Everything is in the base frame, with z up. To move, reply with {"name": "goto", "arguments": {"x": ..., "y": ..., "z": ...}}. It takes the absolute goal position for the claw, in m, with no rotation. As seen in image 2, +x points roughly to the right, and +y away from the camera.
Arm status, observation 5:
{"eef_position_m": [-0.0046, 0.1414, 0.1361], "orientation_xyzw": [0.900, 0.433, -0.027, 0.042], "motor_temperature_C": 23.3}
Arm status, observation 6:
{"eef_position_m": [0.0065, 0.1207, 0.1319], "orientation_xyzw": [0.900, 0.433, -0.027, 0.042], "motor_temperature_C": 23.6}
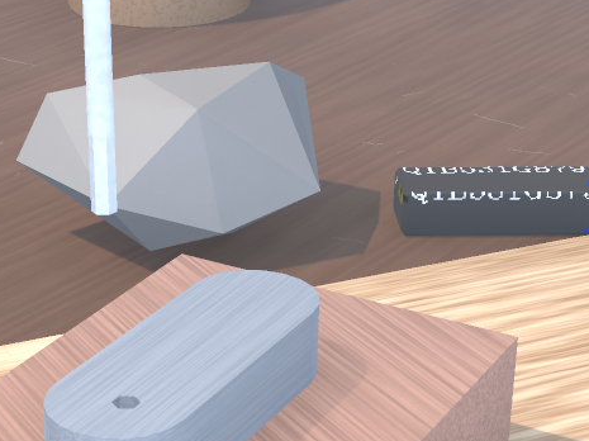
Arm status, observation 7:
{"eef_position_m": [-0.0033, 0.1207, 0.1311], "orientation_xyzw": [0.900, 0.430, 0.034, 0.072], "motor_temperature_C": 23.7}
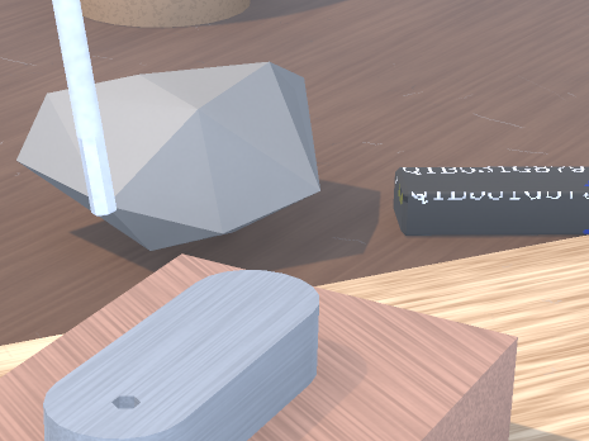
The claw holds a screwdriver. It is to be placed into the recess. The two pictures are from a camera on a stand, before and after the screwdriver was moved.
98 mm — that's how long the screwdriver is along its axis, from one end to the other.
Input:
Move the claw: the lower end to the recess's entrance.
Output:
{"name": "goto", "arguments": {"x": -0.0009, "y": 0.1227, "z": 0.1033}}
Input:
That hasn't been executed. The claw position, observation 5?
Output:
[-0.0046, 0.1414, 0.1361]
